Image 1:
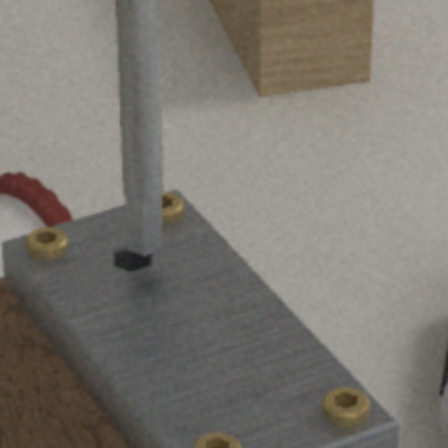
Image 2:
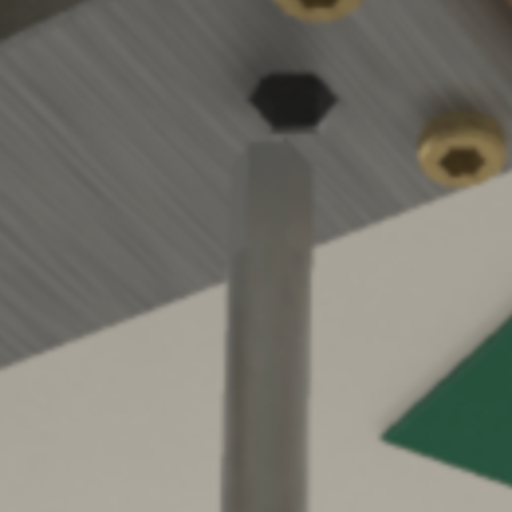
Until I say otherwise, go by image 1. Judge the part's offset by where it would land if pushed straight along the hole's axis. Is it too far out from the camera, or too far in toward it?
Too far in toward the camera, 1.8 mm.

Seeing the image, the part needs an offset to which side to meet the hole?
The left

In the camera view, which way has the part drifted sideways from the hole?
To the right

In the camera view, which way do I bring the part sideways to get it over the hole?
To the left
